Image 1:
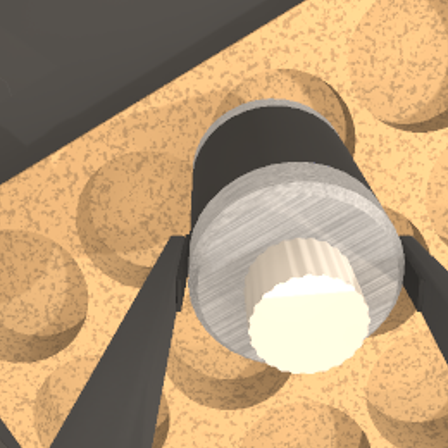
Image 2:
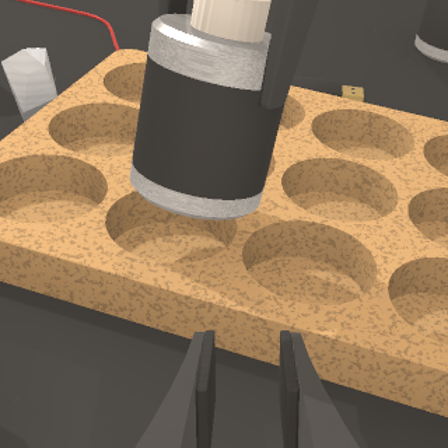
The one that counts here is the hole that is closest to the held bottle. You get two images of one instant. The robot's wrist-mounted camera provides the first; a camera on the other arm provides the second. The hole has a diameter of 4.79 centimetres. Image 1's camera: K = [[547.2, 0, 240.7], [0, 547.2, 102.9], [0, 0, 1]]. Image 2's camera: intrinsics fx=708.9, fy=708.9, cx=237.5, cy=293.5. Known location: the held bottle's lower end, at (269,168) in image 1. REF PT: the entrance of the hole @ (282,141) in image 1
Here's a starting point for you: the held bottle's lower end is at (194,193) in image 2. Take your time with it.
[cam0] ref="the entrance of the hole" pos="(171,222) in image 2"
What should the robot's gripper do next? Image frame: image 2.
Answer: Swing the held bottle's tail end 7° left and 10° to the near side, pivoting on its leading end. Shift the held bottle 7.5 mm left. Then push it straight in.
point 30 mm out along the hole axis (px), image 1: (291,163)
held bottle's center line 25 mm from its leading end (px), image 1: (279,210)
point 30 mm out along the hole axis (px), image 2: (175,148)
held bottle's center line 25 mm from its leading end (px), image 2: (208,124)
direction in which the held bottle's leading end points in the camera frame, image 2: [-0.21, 0.85, 0.49]
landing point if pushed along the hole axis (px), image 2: (192,224)
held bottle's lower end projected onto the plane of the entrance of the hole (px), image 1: (267,158)
